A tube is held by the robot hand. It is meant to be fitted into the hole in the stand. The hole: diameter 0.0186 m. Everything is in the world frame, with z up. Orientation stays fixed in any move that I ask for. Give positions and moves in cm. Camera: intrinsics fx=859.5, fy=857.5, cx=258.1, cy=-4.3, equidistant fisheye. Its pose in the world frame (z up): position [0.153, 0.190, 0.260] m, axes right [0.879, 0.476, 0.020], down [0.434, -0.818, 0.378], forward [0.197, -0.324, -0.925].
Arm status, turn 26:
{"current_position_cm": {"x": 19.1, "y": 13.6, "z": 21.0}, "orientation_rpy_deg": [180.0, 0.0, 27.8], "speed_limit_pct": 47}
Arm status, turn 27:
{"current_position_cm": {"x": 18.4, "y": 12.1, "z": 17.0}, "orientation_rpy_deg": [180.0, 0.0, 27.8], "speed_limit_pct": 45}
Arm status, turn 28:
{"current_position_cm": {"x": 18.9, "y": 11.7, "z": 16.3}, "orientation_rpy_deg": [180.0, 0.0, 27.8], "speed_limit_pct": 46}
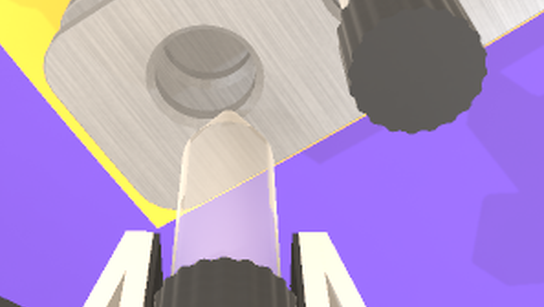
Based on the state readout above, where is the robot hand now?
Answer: {"x": 18.9, "y": 11.7, "z": 16.3}

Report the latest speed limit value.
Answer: 46%
